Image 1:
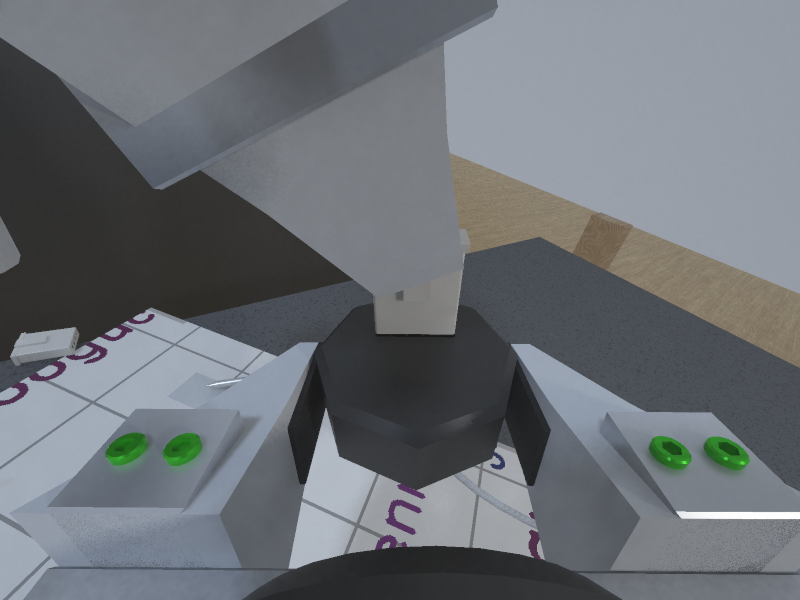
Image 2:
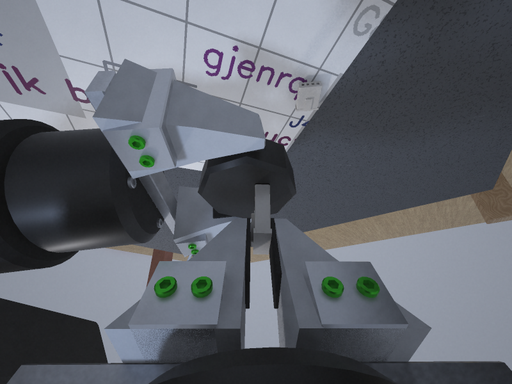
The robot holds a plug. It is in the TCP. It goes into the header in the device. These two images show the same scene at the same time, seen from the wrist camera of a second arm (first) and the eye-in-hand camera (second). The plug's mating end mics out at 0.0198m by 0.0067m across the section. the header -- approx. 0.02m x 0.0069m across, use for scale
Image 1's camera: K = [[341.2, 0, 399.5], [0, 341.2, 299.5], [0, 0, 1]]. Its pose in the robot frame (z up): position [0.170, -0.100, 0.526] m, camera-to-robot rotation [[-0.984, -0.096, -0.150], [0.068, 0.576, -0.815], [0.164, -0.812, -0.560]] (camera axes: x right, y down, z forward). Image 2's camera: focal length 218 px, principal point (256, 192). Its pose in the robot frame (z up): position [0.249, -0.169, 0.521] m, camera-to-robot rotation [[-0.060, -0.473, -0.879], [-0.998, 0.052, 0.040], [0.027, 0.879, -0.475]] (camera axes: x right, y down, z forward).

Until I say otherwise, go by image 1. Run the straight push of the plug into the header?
Yes. It's lined up and straight, so push it straight in.
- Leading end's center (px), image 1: (414, 326)
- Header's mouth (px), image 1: (414, 327)
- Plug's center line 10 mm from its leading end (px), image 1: (415, 294)
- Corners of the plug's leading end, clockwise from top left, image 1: (377, 317), (451, 317), (454, 335), (375, 334)
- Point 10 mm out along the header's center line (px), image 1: (416, 296)
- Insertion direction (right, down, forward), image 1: [0.00, 0.81, 0.59]
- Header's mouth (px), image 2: (261, 195)
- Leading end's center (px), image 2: (261, 196)
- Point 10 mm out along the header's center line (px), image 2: (262, 213)
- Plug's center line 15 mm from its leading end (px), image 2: (261, 223)
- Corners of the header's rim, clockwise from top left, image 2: (254, 182), (269, 183), (267, 207), (254, 207)
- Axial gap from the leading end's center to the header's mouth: 0.6 mm
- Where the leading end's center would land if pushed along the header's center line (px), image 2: (261, 195)
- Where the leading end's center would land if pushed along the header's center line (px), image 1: (414, 327)
